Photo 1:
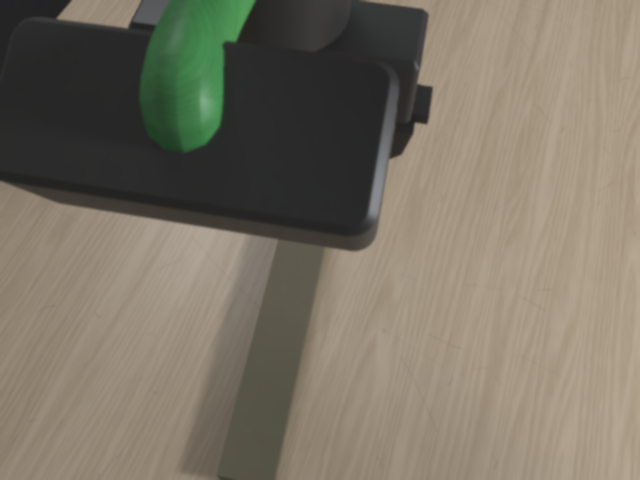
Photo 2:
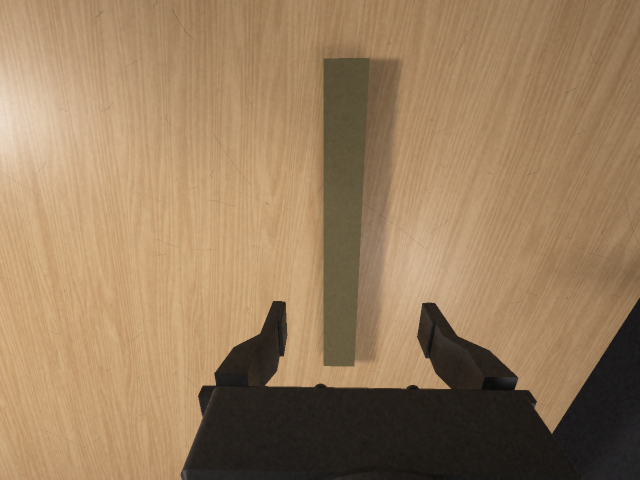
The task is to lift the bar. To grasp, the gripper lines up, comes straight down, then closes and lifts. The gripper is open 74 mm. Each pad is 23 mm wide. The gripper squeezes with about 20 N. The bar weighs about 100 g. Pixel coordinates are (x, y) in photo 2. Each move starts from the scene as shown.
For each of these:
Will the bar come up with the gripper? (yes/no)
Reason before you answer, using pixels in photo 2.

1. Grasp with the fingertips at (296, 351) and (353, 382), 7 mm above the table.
Way in: clear.
The fingers overlap it by 6 mm from their tips.
They meet a corner or a slope.
That's too steep for friction to hold.
Answer: no

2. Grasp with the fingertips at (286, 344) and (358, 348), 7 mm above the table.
Way in: clear.
The fingers overlap it by 6 mm from their tips.
Width at the pads: 31 mm
Once gripped, the pads press on it head-on.
Weight: about 100 g
Center of mass: (341, 240), 119 mm horizontally from the middle of where it's gripped
The pads can hold that.
Answer: yes

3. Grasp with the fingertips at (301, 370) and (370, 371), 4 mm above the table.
Way in: clear.
Between the pads: nothing. They close 4 mm to the side of it.
Answer: no

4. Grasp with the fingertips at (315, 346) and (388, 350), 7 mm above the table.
Way in: clear.
The fingers overlap it by 6 mm from their tips.
Width at the pads: 33 mm
Once gripped, the pads press on it about 5° from head-on.
Weight: about 100 g
Center of mass: (341, 240), 119 mm horizontally from the middle of where it's gripped
The pads can hold that.
Answer: yes

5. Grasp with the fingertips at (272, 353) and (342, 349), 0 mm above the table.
Way in: a finger hits the bar at (344, 349).
Answer: no

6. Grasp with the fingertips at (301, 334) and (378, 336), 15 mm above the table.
Way in: clear.
Between the pads: nothing. They close 2 mm short of it.
Answer: no
